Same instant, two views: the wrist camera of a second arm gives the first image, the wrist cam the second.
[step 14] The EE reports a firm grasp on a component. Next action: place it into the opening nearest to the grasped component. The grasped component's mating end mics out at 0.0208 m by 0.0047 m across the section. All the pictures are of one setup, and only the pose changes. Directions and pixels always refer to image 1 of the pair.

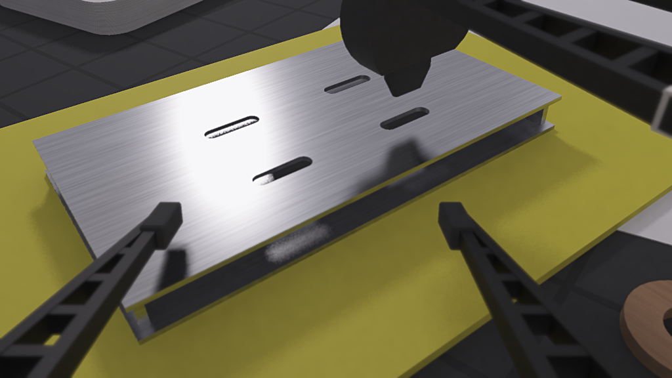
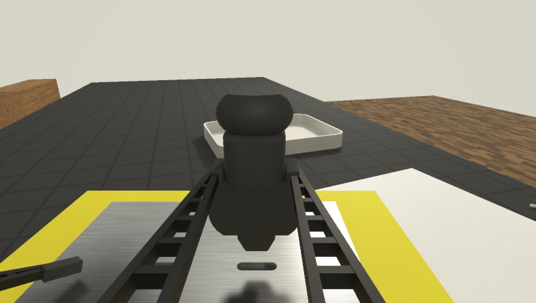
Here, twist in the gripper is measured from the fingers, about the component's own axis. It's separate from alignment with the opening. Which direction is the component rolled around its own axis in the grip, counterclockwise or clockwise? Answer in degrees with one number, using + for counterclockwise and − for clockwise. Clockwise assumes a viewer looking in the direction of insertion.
0
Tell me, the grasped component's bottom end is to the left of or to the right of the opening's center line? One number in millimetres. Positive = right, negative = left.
0.0
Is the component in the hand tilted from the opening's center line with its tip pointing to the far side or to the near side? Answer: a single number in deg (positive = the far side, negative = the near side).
0
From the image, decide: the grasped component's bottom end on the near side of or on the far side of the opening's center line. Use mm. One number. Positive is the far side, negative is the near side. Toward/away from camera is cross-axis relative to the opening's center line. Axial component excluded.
0.0
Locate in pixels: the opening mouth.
(405, 118)
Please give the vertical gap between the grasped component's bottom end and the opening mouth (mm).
11.5 mm

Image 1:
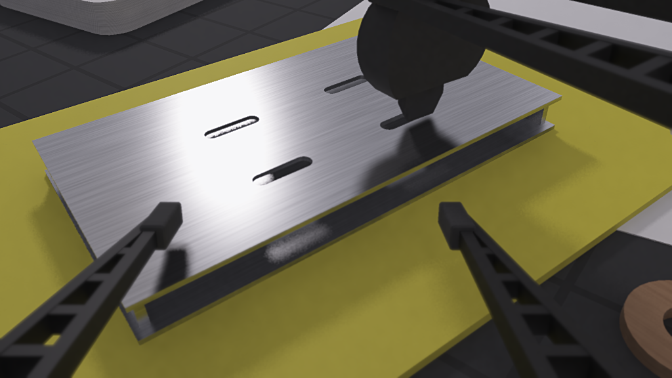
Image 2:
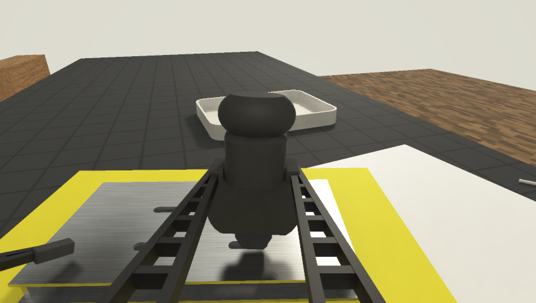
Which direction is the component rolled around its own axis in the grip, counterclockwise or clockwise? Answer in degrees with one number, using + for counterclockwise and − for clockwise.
0
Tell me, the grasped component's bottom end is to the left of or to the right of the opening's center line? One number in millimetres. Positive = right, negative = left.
5.3
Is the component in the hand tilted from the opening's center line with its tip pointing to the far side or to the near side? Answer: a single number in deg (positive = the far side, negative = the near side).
-3
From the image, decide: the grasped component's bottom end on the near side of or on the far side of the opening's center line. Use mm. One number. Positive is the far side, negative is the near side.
-1.0
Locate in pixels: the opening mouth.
(405, 118)
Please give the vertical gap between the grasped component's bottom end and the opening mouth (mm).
1.8 mm

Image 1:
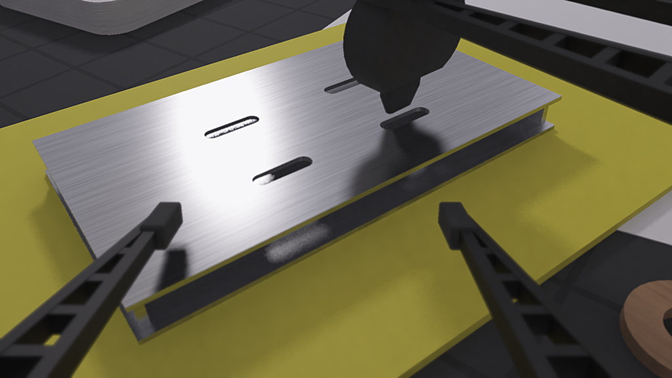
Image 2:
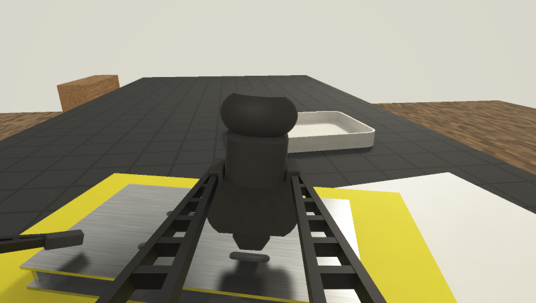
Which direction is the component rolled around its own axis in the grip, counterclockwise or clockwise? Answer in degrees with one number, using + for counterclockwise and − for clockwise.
0
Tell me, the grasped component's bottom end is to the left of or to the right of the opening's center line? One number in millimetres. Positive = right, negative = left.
-2.8
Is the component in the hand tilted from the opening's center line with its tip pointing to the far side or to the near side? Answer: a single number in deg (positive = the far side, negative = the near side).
-3
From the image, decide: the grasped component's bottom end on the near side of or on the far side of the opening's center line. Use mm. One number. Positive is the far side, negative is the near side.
2.9
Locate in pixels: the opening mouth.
(405, 118)
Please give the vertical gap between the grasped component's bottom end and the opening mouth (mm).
2.6 mm

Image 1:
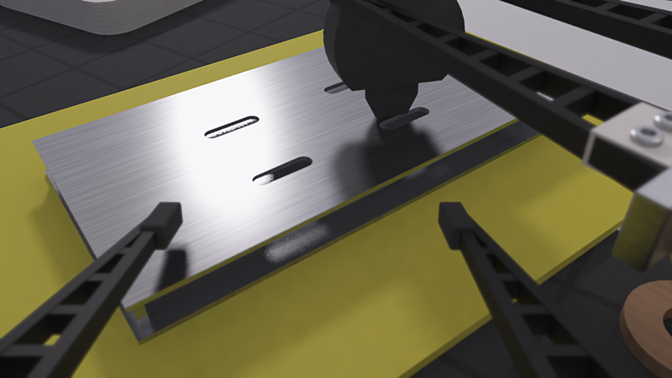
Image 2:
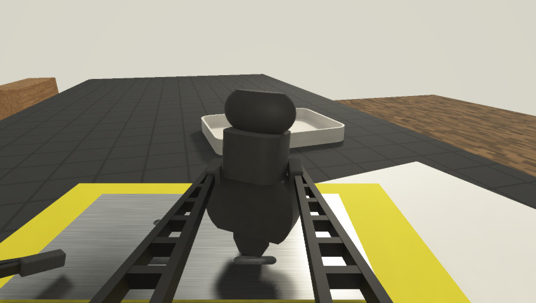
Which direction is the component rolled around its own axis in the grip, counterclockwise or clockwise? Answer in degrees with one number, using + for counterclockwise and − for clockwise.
-21
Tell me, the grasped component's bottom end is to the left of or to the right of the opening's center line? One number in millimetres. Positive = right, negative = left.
-5.3
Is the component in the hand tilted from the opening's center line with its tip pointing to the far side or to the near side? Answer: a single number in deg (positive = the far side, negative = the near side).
-7
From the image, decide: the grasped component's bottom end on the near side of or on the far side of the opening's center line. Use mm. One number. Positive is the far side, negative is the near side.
1.7
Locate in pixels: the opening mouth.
(405, 118)
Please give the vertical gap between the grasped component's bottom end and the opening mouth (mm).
0.5 mm

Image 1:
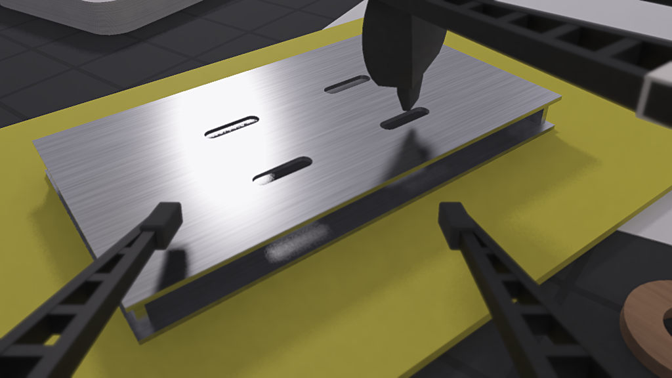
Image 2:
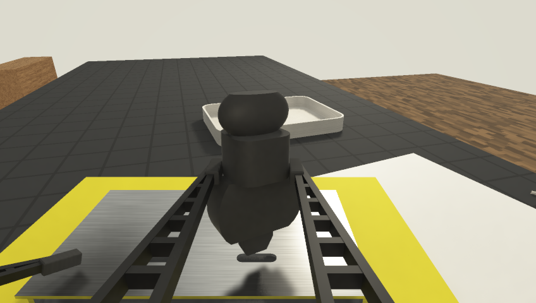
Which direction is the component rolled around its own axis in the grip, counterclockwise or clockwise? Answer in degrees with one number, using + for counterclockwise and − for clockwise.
30
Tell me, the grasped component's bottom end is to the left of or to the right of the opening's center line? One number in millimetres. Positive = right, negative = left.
1.8
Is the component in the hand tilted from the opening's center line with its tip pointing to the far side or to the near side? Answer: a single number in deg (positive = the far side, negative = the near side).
-4
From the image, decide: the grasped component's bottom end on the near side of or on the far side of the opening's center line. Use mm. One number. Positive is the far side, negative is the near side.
-1.9
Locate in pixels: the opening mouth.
(405, 118)
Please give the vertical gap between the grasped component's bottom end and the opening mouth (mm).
7.3 mm
